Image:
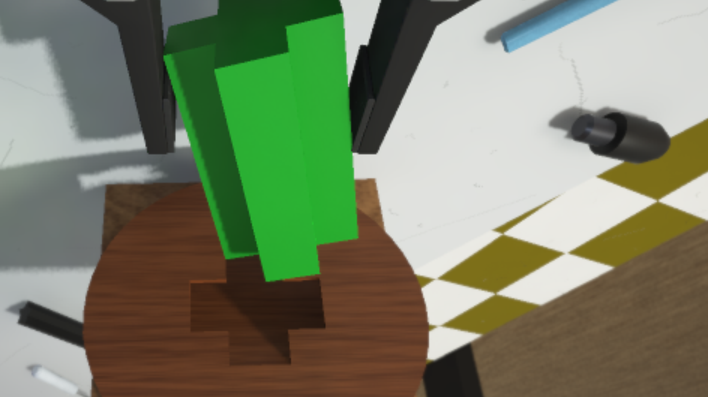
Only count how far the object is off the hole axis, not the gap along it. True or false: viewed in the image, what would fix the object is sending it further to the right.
False

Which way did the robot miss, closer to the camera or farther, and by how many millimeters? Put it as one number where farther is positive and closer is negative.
+16.8 mm

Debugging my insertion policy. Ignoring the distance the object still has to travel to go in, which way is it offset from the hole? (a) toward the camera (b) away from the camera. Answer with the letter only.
b

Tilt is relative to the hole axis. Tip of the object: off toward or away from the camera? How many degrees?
Toward, 12°

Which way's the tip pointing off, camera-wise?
Toward the camera.

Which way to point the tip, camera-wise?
Away from the camera.

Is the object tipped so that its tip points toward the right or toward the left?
Its tip points toward the right.

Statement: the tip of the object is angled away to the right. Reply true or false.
true

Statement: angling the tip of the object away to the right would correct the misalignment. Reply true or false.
false
